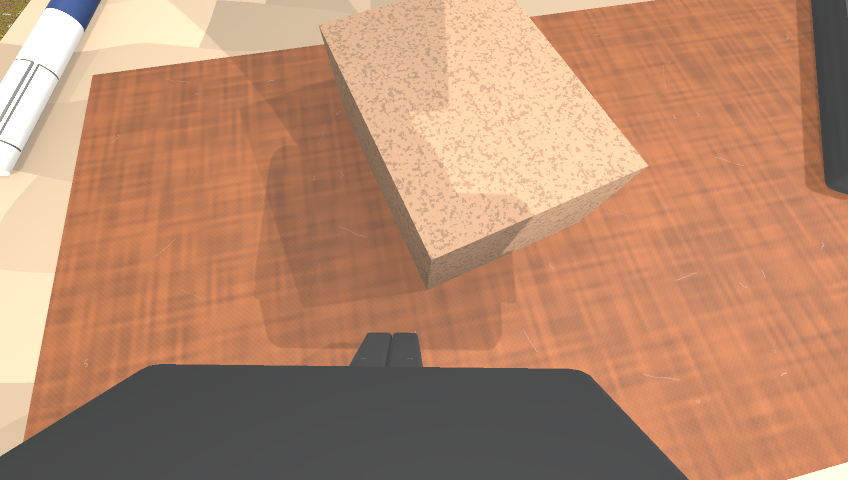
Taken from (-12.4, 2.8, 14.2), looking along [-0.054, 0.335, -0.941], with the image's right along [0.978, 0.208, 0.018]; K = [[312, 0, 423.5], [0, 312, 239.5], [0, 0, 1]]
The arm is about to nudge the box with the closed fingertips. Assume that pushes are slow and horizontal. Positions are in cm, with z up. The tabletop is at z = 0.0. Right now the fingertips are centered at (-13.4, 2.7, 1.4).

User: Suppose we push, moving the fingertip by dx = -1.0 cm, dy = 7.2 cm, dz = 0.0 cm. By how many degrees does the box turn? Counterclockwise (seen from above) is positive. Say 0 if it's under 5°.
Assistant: 0

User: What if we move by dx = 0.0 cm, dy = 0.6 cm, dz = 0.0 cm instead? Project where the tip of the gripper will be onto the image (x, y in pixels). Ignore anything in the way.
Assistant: (396, 331)

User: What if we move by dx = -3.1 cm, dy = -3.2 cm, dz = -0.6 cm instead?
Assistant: (291, 418)

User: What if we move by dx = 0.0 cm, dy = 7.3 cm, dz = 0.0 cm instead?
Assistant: (430, 185)

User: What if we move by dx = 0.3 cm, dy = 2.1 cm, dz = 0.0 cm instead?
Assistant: (411, 296)

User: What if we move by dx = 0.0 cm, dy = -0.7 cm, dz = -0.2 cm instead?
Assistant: (388, 366)

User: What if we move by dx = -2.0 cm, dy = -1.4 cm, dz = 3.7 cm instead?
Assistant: (296, 383)
